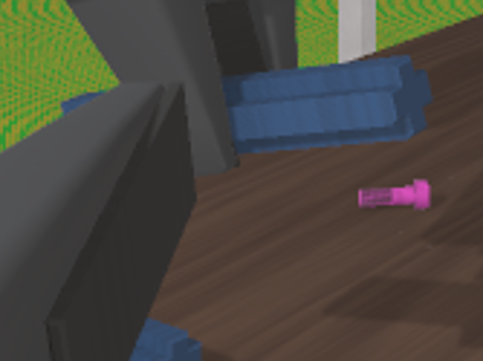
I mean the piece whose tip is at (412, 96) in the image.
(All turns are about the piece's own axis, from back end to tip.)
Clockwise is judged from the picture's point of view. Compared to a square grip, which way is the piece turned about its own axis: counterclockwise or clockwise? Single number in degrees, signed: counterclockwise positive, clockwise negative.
0
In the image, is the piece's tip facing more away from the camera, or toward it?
toward
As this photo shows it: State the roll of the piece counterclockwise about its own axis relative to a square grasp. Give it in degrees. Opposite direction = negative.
0
